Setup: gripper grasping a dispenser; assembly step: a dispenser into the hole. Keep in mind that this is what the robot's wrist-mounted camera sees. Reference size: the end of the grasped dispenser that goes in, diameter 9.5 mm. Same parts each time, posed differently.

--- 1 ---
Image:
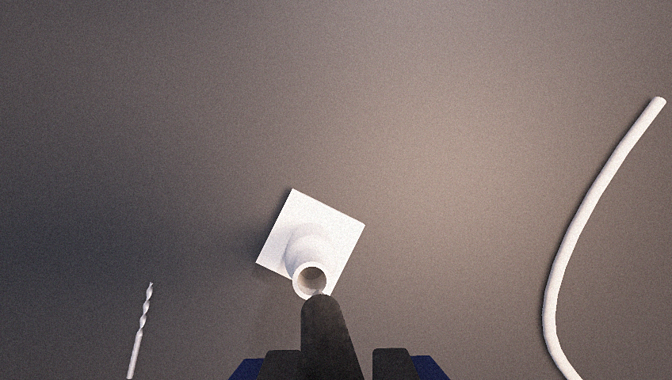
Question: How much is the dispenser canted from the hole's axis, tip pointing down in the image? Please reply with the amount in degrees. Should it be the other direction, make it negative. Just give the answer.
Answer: 2
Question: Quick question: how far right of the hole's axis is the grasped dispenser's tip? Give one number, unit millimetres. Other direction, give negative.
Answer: 1.7
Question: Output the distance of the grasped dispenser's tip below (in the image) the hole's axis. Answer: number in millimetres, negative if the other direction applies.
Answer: 0.8

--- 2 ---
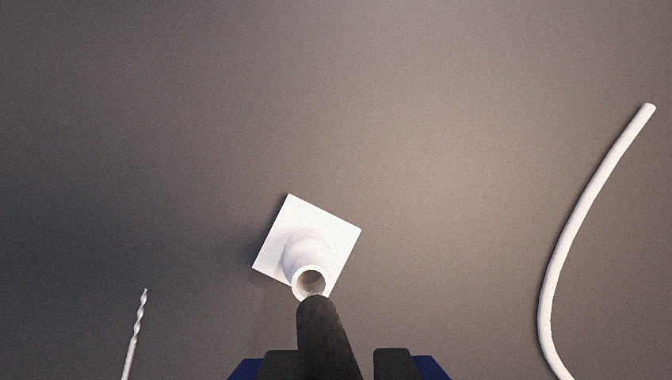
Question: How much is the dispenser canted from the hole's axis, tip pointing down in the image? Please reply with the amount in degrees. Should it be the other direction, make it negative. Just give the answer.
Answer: 1
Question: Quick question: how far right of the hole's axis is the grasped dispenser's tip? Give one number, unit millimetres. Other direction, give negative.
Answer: 0.0
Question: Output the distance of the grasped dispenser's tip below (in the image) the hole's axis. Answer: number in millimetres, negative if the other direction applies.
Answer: 0.2

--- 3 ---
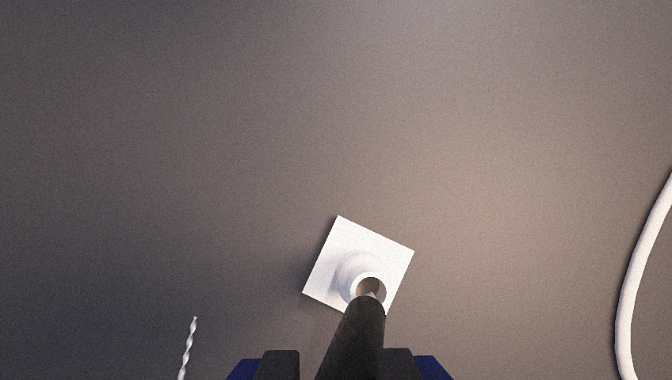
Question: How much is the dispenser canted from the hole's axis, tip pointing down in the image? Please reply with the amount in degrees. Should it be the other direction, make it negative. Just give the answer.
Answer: -5
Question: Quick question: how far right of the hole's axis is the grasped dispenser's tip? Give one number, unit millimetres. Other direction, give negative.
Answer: -0.3
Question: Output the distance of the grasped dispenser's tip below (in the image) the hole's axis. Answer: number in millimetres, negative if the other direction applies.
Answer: 0.2

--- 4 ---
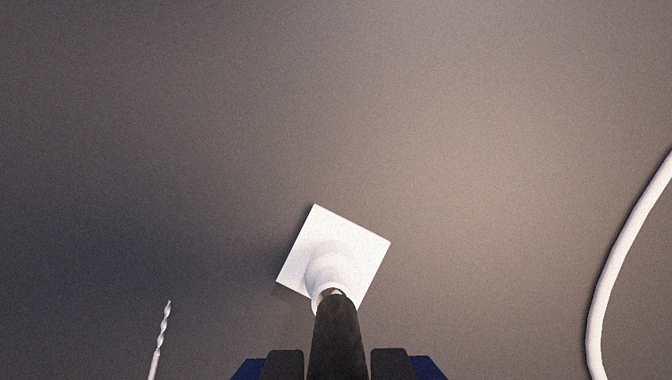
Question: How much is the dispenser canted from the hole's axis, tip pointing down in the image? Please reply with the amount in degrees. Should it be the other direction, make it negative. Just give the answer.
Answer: 0
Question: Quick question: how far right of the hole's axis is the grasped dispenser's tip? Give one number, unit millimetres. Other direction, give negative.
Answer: 1.2
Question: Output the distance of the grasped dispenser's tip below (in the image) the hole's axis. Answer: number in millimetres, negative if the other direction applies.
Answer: -3.5

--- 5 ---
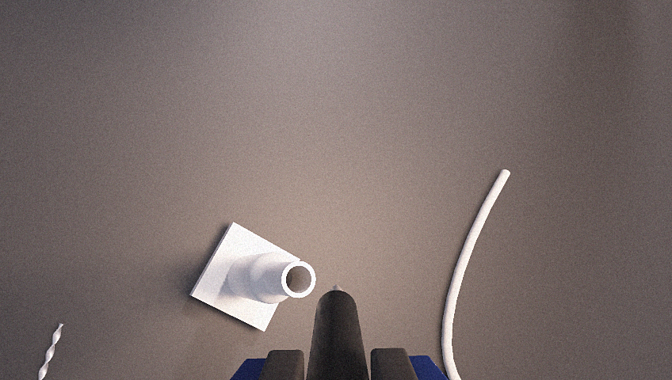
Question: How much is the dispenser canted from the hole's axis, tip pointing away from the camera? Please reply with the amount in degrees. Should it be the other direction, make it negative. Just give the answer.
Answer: 23
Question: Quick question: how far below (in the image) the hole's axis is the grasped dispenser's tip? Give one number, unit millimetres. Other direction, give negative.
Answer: 1.9
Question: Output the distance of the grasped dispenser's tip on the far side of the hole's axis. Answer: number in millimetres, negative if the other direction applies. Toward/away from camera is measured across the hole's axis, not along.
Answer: 3.0

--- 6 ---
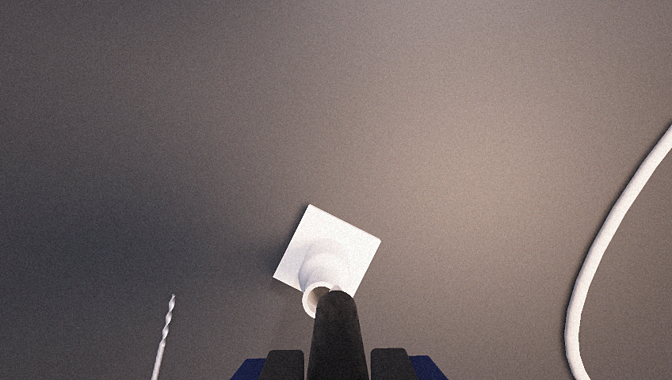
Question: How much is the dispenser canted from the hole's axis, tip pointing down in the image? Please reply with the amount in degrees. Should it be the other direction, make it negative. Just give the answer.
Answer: 0
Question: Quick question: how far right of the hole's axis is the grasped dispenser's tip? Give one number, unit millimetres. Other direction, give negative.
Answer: 5.2
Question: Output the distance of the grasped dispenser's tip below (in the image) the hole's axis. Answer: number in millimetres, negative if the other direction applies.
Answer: -8.2

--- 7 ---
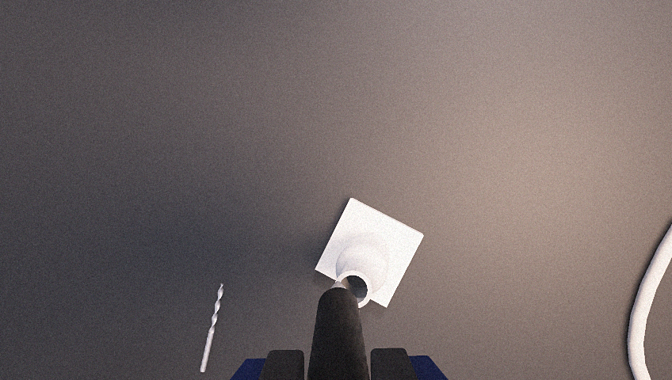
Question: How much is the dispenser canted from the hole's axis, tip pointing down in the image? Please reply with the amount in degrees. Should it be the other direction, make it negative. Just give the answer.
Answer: -1
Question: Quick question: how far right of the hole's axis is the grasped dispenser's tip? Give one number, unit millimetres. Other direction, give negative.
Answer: -3.3
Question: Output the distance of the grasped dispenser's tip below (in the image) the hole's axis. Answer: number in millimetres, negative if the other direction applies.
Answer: -5.4

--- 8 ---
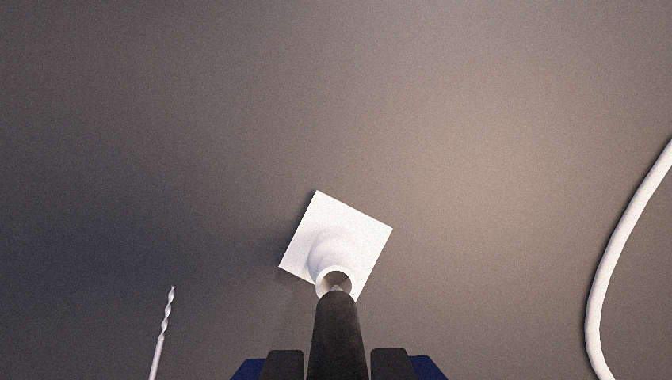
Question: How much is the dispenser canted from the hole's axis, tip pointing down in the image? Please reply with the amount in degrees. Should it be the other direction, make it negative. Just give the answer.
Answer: 0
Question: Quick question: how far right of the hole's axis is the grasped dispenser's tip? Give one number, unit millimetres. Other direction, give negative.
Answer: 0.0
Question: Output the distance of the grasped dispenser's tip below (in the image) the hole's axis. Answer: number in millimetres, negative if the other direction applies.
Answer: 0.0
